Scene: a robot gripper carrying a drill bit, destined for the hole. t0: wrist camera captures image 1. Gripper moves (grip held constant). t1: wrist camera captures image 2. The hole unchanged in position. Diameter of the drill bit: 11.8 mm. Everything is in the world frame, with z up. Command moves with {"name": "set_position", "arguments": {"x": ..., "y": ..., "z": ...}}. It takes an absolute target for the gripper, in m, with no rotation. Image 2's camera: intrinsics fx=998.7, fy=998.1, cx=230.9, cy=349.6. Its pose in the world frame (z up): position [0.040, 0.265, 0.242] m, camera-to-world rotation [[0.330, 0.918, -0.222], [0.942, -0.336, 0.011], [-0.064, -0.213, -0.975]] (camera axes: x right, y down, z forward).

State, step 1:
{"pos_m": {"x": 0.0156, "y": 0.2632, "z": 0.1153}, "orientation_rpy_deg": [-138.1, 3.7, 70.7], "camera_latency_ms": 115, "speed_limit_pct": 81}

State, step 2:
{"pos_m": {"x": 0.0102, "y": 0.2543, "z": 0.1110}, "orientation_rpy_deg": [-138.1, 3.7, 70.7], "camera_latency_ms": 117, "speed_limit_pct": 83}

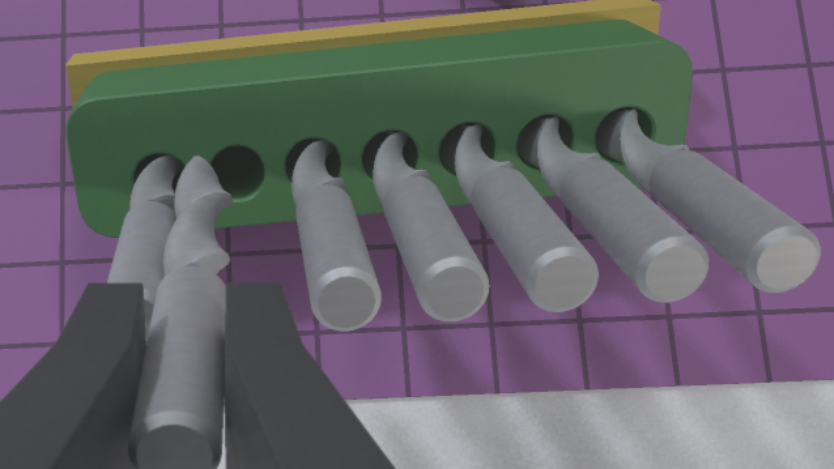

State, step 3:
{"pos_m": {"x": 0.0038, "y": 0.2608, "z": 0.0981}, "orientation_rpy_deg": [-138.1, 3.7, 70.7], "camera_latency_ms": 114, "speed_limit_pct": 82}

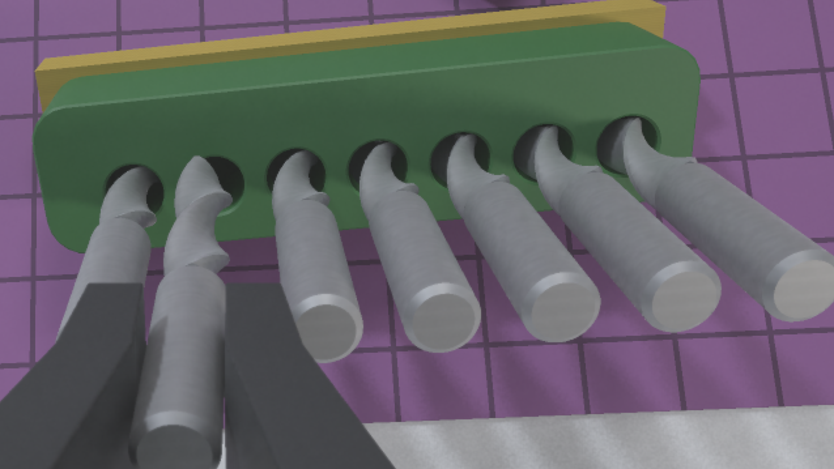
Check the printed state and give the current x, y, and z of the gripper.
{"x": 0.0038, "y": 0.2608, "z": 0.0981}

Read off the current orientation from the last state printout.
[-138.1, 3.7, 70.7]

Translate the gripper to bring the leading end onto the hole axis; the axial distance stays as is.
{"name": "set_position", "arguments": {"x": 0.0068, "y": 0.2616, "z": 0.0958}}

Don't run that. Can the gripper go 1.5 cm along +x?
{"name": "set_position", "arguments": {"x": 0.0188, "y": 0.2608, "z": 0.0981}}
